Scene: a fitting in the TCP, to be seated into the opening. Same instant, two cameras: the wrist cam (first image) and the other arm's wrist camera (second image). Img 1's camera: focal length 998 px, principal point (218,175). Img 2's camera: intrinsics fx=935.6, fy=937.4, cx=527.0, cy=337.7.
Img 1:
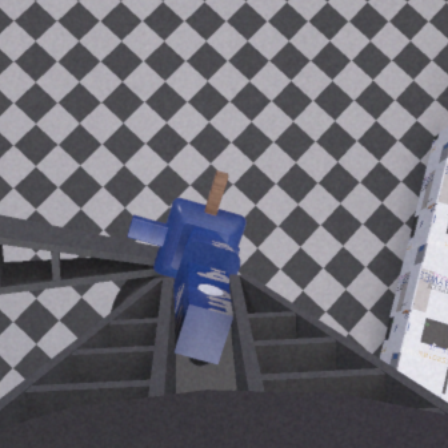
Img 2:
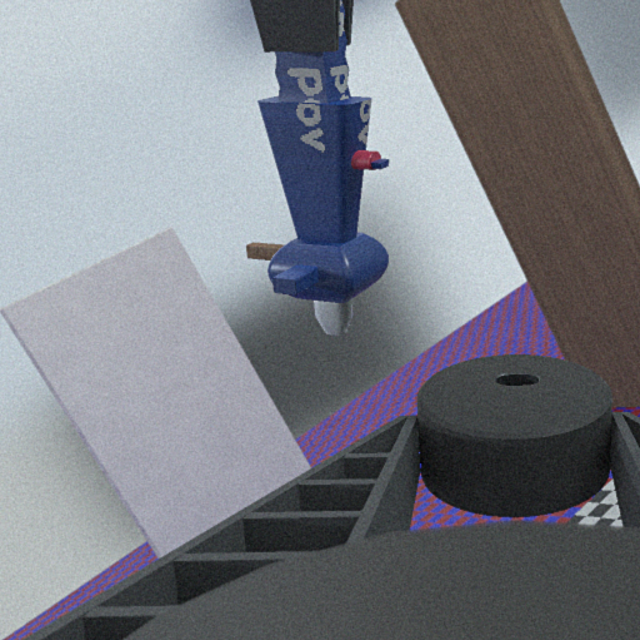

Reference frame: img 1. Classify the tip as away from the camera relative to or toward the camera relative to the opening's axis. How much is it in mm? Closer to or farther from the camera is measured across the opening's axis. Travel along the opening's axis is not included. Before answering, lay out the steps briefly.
Img 1: tip at (198,227), opening at (200,350)
Img 2: tip at (335,332), opening at (517,379)
Let g be the gap along the axis, d the offset away from img 1's camera, and s the offset to the right in img 1
s ≈ 0.8 mm
In img 1 it looks -27.4 mm out along the axis: 0.39 g + 0.92 d = -27.4
In img 2 it looks 9.1 mm out along the axis: 0.91 g + 0.41 s = 9.1
Solving: g = 9.6 mm, d = -33.9 mm
So: toward, 33.9 mm

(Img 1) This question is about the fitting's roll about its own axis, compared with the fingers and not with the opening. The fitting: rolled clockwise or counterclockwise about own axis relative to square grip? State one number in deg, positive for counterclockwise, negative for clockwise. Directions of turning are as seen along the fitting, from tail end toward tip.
-19

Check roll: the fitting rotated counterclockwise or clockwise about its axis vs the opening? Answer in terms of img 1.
clockwise

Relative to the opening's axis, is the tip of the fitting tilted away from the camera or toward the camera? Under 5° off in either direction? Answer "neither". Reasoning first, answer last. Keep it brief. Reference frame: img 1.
Tip at (198,227)
50 mm back along its center line: (202,305)
If it were straight, that would be at (202,305)
The difference has a component of 0.0 px toward the camera
At about 5.36 px/mm, that's 0.0 / 5.36 = 0.0 mm
Its tail end leans asin(0.0 / 50) = 0° that way
So: neither

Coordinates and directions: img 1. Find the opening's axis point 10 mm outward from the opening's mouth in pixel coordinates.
(200,367)

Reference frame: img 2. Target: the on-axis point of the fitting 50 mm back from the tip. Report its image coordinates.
(311,53)

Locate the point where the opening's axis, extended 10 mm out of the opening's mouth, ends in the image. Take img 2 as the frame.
(516,329)

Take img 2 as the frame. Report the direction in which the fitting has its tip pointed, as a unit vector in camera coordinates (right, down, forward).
[0.01, 0.93, 0.37]

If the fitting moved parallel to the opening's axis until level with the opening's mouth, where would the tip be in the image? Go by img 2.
(339,379)

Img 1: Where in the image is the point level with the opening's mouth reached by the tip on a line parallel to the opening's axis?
(198,215)
